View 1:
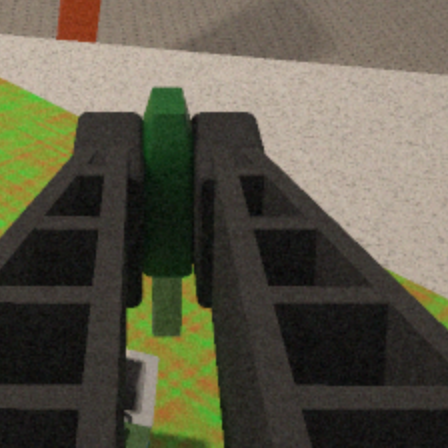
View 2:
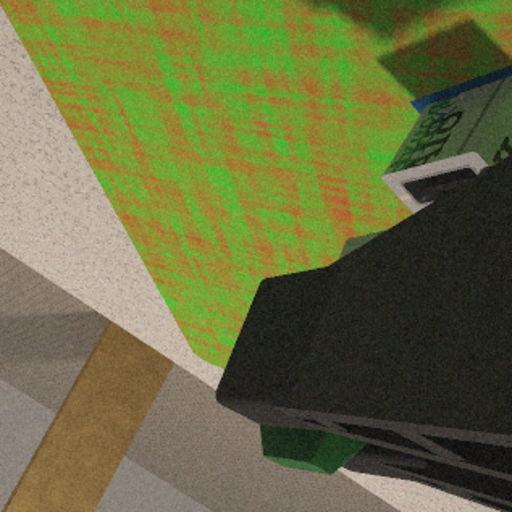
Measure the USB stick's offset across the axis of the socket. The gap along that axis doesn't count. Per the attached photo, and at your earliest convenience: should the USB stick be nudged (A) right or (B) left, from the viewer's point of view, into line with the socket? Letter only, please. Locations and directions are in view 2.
A
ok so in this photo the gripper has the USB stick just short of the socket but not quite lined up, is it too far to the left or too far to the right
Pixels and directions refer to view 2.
too far to the left
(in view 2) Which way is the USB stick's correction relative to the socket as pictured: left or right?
Right
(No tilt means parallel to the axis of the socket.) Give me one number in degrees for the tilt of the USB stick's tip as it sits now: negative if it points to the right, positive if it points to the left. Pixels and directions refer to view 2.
+9.1°
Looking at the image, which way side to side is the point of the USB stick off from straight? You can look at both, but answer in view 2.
Left
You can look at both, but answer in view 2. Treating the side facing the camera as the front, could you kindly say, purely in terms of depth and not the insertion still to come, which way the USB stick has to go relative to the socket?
Toward the back
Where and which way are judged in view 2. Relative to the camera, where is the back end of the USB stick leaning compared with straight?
Away from the camera
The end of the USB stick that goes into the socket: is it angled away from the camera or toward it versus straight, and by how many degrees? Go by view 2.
Toward the camera, 7.8°
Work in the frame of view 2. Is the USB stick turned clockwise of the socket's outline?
No.
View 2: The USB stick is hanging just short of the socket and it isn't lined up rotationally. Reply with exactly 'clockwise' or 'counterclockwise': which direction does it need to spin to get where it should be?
clockwise
